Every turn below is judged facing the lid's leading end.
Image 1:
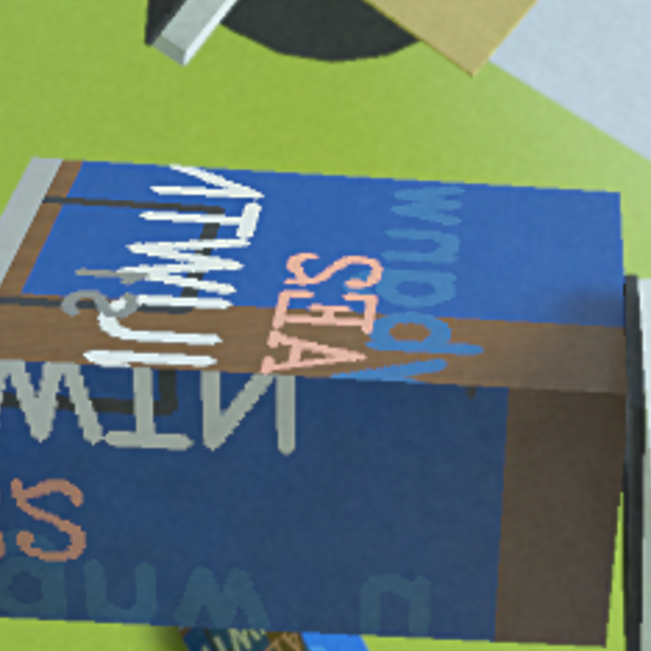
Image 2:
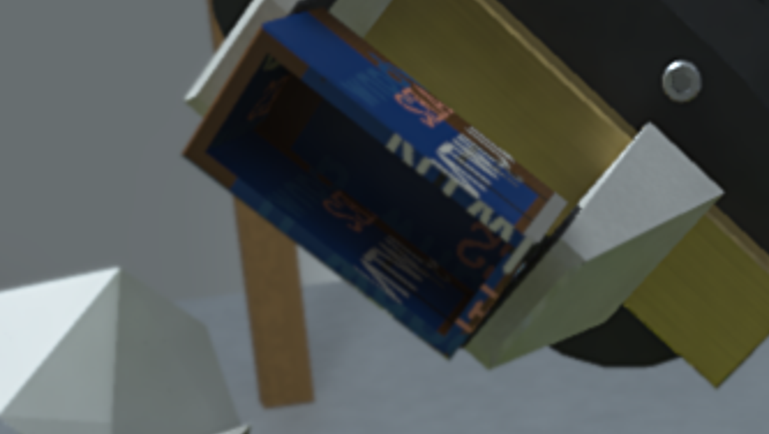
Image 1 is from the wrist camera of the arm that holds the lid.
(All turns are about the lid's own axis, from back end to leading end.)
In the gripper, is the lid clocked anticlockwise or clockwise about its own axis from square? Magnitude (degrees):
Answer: 3.9° anticlockwise
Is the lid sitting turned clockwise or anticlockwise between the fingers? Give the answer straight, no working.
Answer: Anticlockwise
